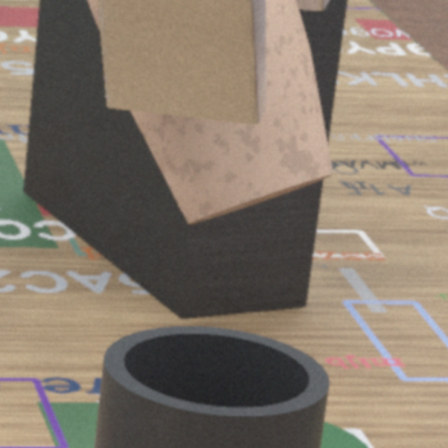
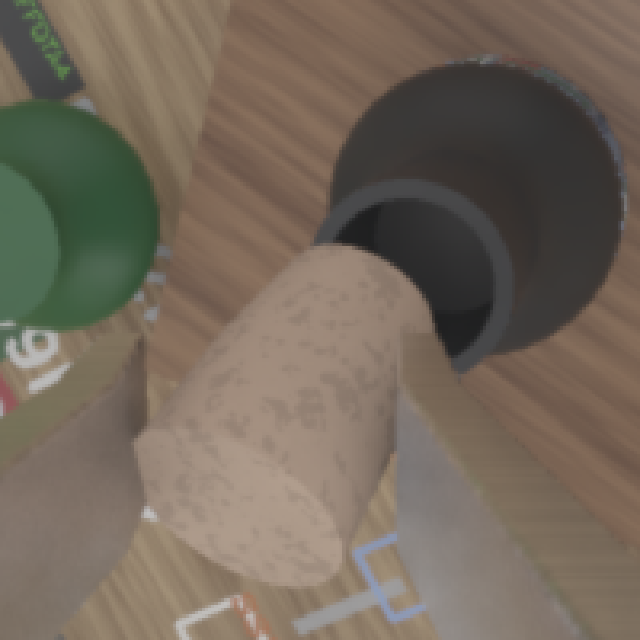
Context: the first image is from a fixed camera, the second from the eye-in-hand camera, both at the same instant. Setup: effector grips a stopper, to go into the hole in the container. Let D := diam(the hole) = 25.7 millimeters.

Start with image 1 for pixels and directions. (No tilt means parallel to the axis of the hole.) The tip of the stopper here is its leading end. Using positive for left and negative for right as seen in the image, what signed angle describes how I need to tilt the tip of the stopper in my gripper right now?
26°
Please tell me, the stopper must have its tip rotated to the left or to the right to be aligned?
To the left.
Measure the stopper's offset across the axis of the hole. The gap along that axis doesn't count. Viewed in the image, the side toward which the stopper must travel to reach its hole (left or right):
Left
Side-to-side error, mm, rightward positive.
3.1 mm
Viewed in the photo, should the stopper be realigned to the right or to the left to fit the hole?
Left
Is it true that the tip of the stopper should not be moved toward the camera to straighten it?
Yes
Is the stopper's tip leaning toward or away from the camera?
It's leaning toward the camera.
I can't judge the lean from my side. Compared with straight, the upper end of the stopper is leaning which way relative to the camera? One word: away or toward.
away
